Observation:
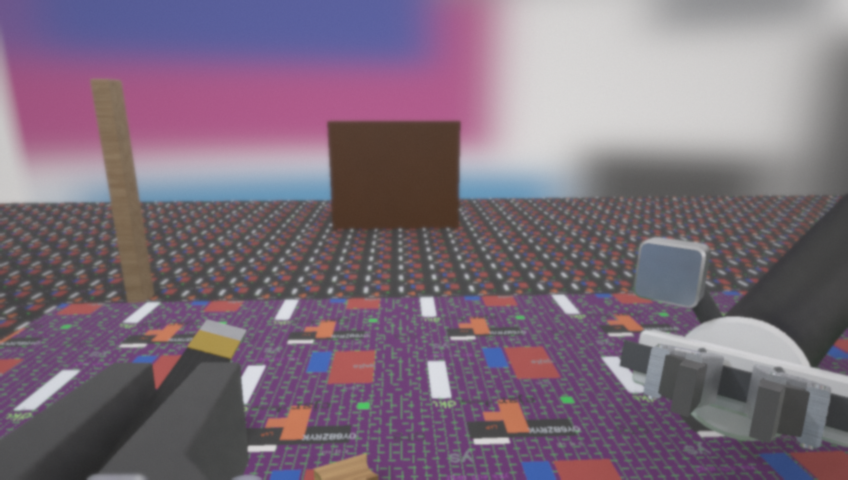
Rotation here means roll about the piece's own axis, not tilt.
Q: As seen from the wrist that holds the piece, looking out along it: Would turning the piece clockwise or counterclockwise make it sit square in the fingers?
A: counterclockwise

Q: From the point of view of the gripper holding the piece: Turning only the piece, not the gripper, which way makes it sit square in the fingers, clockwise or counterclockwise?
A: counterclockwise

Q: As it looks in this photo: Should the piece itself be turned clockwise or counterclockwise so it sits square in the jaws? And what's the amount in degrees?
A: counterclockwise, 19 degrees

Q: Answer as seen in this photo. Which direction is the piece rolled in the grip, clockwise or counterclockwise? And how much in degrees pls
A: clockwise, 19 degrees
